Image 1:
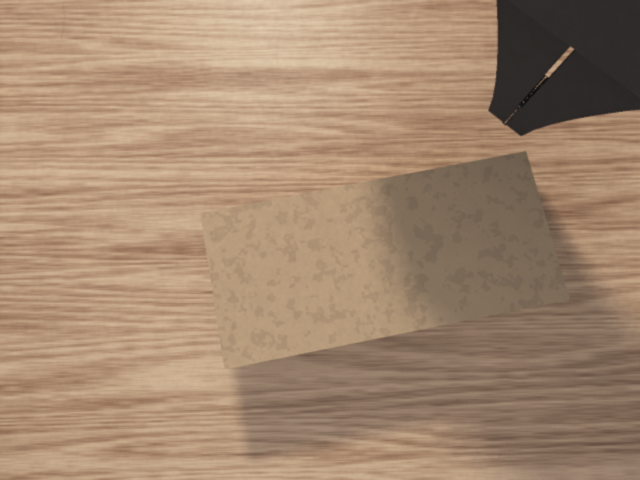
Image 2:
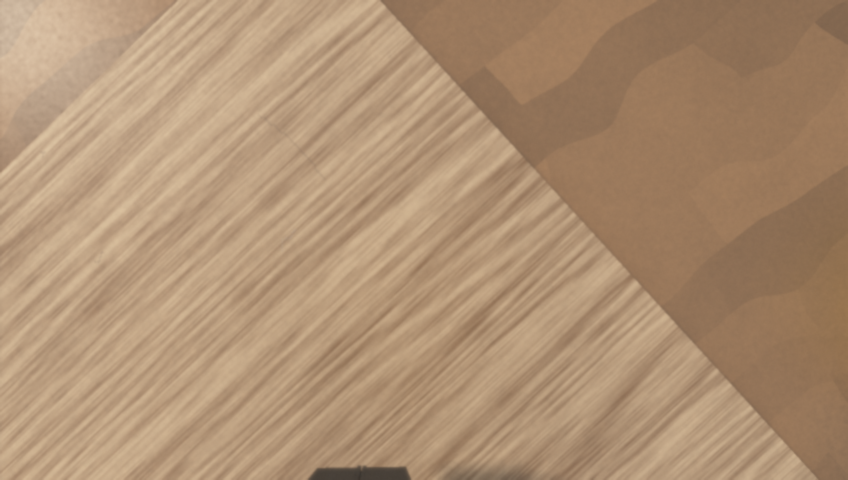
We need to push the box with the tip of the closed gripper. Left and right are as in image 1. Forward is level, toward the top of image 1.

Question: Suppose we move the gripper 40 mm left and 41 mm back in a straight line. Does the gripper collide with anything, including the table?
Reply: Yes.
